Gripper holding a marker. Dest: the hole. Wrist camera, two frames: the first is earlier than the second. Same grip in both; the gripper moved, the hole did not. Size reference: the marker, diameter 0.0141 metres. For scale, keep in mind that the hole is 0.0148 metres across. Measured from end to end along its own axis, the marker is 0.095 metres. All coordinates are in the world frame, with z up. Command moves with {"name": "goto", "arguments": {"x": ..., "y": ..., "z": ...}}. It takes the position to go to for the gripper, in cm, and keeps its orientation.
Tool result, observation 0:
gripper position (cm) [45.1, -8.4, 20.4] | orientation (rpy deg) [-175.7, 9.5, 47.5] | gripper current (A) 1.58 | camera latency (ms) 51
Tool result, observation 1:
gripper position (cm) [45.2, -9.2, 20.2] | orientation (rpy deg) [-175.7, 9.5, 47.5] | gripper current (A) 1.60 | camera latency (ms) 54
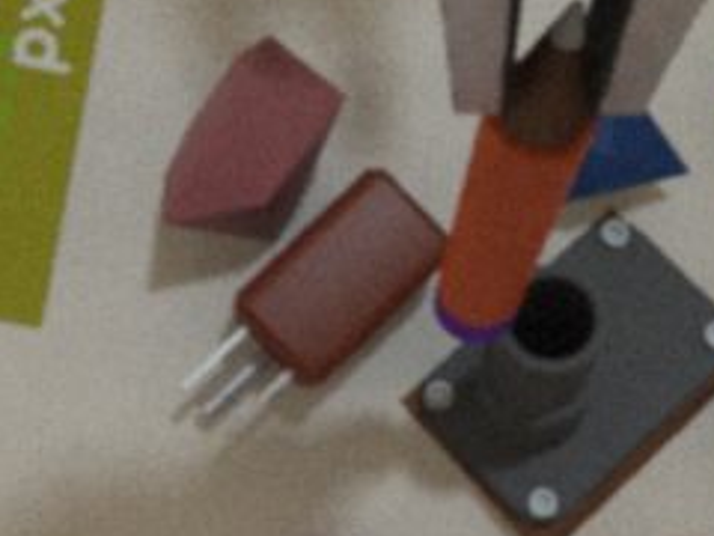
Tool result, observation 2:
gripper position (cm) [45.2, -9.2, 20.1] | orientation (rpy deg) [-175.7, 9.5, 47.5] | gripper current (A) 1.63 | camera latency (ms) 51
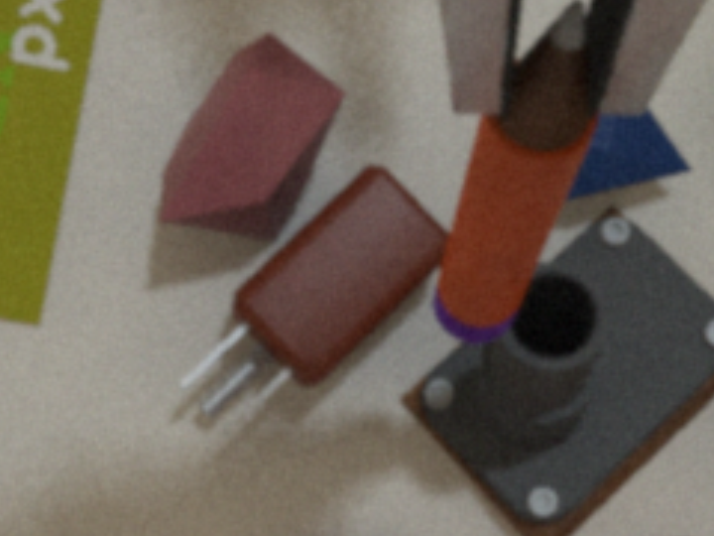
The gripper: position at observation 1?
[45.2, -9.2, 20.2]
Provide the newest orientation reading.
[-175.7, 9.5, 47.5]
